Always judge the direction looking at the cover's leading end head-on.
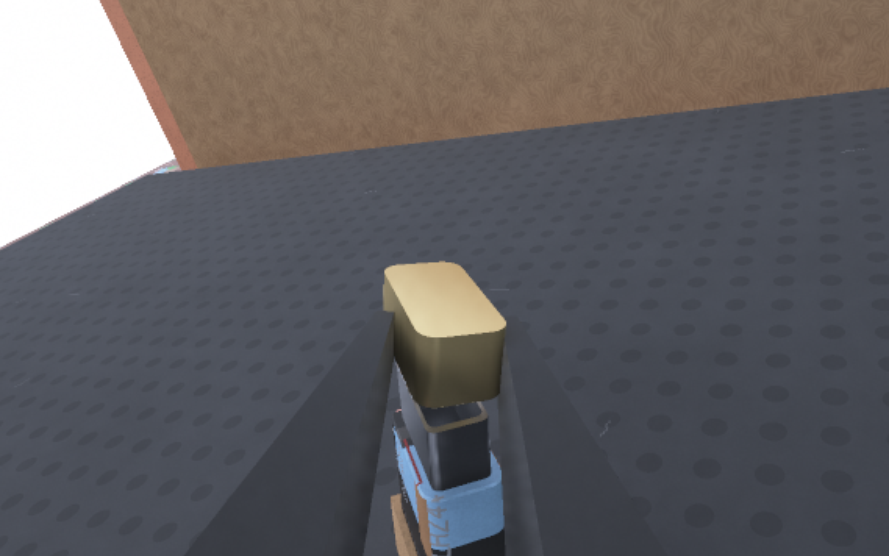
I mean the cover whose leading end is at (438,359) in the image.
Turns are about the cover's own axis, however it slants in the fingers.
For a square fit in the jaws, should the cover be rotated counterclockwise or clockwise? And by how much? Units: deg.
Counterclockwise, 17.8°
